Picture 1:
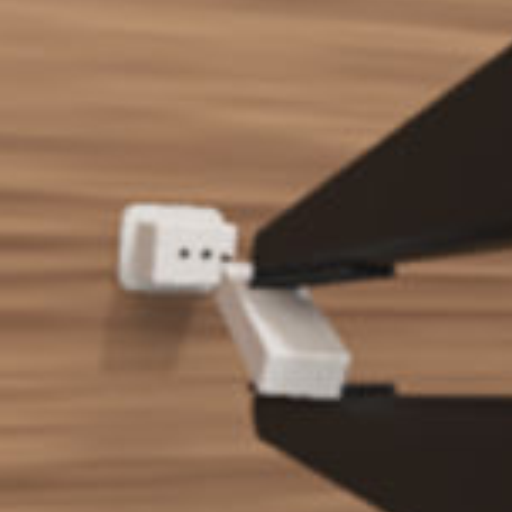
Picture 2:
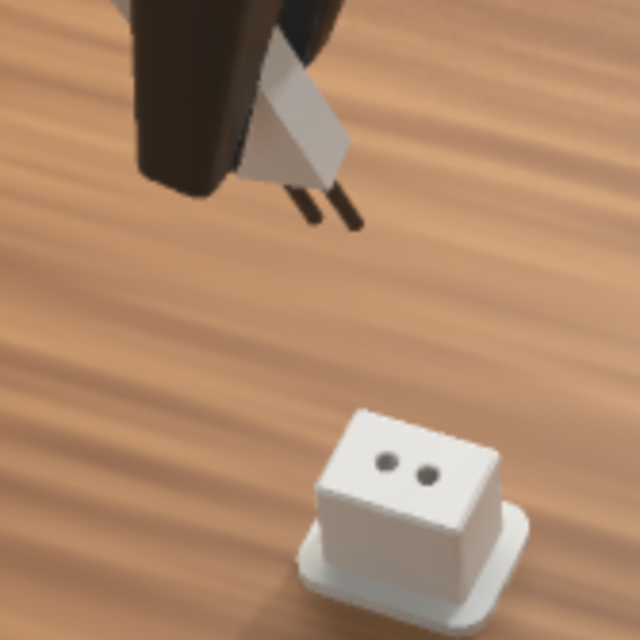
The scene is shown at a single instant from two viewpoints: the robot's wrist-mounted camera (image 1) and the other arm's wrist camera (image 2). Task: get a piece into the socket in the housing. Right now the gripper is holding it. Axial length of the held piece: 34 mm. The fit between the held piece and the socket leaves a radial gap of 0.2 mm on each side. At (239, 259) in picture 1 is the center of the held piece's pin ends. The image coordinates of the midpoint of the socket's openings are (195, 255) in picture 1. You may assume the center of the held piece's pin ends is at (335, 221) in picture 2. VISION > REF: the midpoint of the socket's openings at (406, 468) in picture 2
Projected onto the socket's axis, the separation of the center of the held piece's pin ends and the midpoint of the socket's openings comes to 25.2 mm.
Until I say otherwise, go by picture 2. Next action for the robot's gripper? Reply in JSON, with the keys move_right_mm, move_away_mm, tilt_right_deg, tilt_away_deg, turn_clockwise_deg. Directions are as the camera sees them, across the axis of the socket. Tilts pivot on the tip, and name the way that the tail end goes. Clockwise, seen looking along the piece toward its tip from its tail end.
{"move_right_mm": 3.7, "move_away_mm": -3.7, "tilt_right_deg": 18, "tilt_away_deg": 7, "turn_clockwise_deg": 0}
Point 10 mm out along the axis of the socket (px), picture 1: (224, 261)
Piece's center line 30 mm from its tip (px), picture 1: (294, 357)
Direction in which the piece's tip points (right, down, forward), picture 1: [-0.02, -0.44, 0.90]
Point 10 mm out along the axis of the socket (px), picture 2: (399, 386)
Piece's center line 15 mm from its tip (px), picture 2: (261, 111)
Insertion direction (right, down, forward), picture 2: [0.09, 0.72, 0.69]
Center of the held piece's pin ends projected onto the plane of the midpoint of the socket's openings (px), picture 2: (356, 435)
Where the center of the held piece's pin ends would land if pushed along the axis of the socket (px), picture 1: (164, 243)

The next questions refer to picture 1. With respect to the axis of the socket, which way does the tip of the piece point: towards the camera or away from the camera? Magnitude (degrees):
Away, 10°

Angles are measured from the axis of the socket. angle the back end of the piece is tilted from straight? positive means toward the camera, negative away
+10°

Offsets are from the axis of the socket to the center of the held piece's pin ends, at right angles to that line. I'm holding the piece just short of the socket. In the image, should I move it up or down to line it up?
down

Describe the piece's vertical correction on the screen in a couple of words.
Move it down
